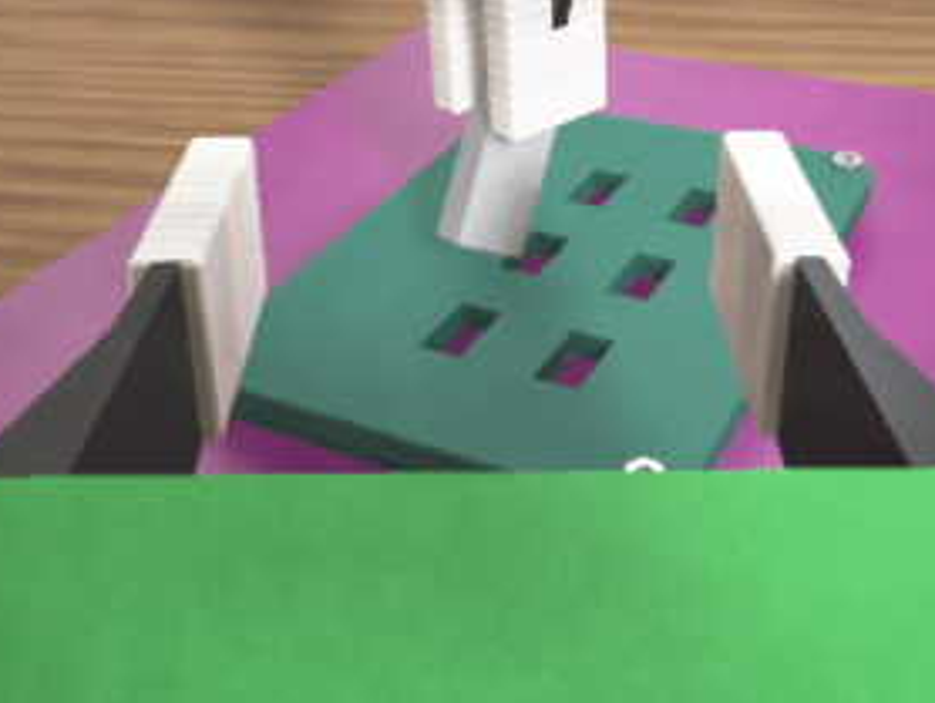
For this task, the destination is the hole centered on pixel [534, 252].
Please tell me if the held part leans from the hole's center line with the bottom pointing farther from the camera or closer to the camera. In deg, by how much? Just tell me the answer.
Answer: closer, 26°
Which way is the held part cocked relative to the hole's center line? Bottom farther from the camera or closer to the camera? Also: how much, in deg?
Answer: closer, 26°
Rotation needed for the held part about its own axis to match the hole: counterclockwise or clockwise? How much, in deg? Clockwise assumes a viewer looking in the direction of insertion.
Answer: counterclockwise, 30°
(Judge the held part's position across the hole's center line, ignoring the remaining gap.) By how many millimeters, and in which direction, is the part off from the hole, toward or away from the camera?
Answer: 6.4 mm toward the camera
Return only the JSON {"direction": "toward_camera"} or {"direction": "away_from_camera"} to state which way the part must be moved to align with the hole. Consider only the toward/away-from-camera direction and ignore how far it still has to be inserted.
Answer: {"direction": "away_from_camera"}
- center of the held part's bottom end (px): [477, 249]
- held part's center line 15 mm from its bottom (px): [502, 159]
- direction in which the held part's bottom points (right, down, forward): [-0.26, 0.96, 0.04]
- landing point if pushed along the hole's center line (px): [479, 275]
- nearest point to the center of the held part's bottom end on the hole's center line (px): [533, 226]
